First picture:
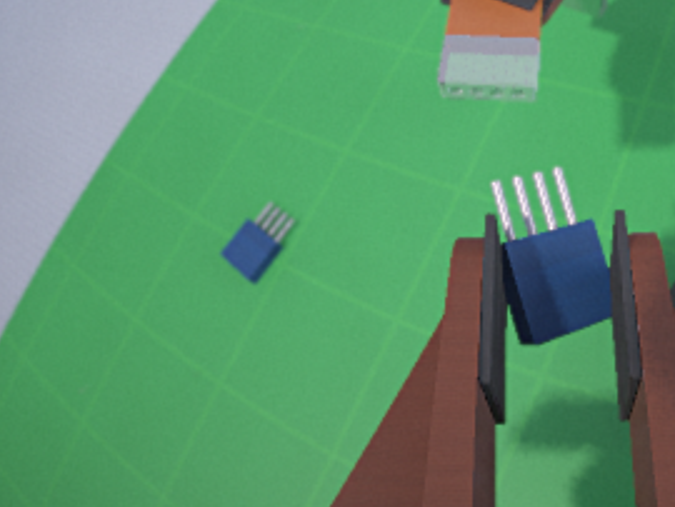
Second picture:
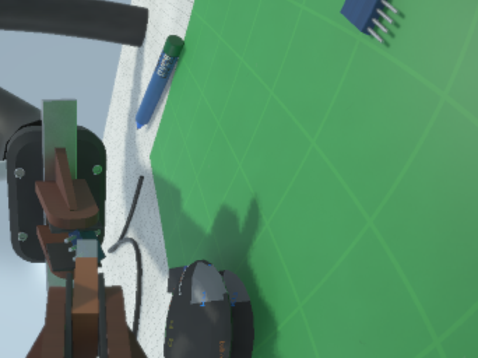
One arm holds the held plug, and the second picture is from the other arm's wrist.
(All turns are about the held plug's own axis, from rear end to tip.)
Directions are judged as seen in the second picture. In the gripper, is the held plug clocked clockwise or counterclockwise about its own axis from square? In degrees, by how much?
counterclockwise, 32 degrees
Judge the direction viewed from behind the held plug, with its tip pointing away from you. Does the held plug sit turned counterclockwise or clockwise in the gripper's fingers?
clockwise
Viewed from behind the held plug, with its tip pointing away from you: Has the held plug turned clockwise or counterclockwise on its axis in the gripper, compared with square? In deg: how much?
clockwise, 32 degrees
